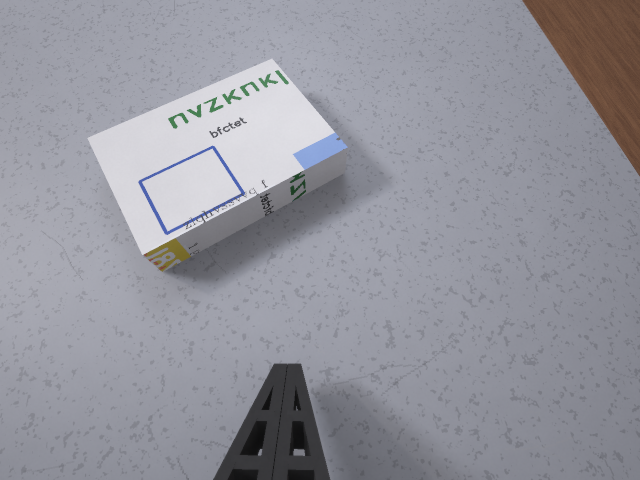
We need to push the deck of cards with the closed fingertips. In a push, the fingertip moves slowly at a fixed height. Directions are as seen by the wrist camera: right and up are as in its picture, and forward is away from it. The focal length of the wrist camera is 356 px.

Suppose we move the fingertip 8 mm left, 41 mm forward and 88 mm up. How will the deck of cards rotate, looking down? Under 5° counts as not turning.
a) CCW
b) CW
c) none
a

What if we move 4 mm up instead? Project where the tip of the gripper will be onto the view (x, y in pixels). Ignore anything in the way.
(287, 358)

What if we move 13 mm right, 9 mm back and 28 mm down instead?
(331, 479)

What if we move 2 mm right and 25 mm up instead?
(293, 290)

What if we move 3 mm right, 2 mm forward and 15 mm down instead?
(296, 417)

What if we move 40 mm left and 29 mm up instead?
(159, 275)
